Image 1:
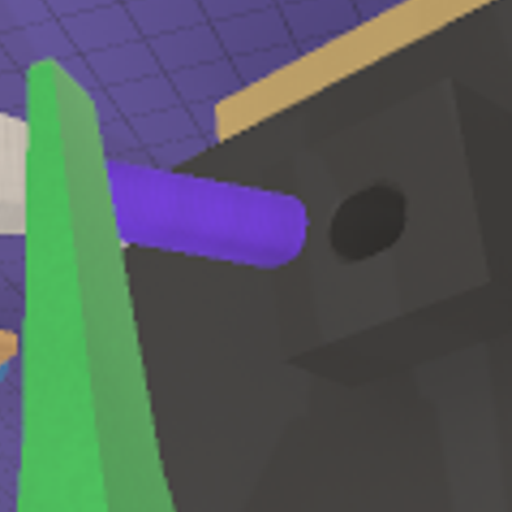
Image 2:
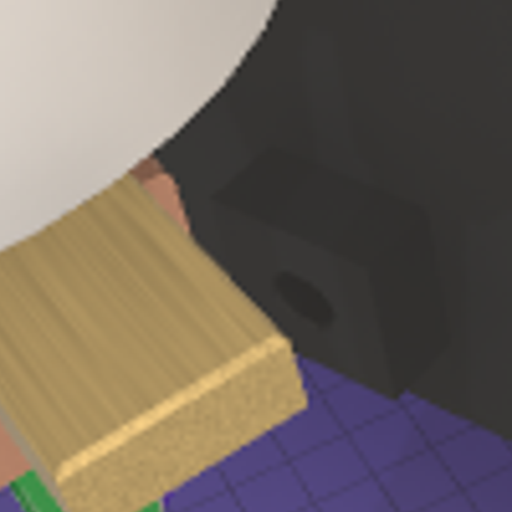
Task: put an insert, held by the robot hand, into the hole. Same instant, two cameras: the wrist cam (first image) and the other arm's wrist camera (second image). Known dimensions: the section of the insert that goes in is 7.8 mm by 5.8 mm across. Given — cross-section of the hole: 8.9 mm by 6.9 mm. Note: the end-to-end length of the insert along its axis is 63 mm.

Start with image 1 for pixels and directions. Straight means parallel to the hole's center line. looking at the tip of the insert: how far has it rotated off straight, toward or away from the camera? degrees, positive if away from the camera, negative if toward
-14°
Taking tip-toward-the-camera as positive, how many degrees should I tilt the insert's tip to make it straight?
-14 degrees
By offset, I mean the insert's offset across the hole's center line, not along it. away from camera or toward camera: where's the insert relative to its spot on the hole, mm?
toward camera, 4 mm
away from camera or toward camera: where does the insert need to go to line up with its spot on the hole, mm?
away from camera, 4 mm
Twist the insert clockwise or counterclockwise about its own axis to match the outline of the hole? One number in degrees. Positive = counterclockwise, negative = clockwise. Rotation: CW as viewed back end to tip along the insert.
10
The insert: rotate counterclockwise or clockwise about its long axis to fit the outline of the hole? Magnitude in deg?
10° counterclockwise
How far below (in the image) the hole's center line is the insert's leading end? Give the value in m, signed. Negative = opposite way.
0.004
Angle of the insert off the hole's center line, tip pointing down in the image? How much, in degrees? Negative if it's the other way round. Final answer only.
-13
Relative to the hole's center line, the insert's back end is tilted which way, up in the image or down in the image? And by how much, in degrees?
13° down
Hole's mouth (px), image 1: (365, 221)
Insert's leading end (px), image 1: (283, 232)
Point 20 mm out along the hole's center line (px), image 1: (221, 151)
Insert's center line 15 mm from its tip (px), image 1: (129, 203)
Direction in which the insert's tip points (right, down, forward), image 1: [0.94, 0.18, 0.29]
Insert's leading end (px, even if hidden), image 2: (214, 338)
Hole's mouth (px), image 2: (302, 301)
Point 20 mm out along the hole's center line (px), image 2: (183, 418)
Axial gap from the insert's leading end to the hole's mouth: 0.013 m
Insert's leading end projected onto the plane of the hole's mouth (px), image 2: (292, 263)
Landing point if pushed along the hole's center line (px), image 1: (374, 274)
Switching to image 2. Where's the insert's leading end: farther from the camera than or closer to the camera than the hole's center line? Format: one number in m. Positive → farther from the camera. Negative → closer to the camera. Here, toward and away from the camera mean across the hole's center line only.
-0.004
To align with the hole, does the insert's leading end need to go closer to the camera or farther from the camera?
Farther
